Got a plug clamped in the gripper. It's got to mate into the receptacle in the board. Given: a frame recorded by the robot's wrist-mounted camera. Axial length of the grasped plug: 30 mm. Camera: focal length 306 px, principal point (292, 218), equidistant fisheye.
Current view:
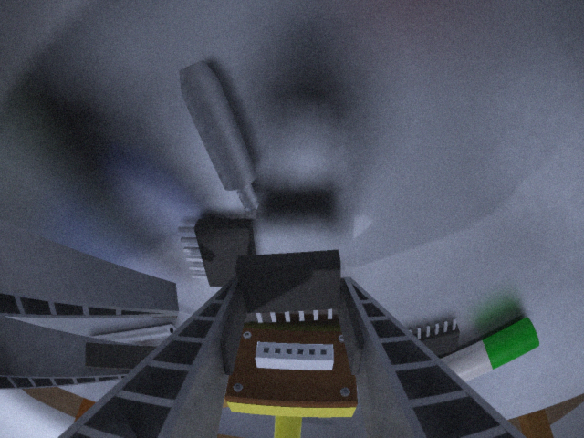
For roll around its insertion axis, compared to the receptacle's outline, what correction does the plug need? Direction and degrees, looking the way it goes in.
Clockwise 3°
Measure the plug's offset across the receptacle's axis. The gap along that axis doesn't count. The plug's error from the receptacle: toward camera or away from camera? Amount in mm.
Toward camera, 3.6 mm.
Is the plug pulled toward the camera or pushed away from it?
pulled
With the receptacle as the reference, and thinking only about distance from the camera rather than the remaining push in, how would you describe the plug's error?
Closer to the camera than the target
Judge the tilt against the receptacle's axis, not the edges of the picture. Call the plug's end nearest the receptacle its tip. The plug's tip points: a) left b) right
b
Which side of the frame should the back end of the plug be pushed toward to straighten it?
Right
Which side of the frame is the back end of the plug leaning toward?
Left
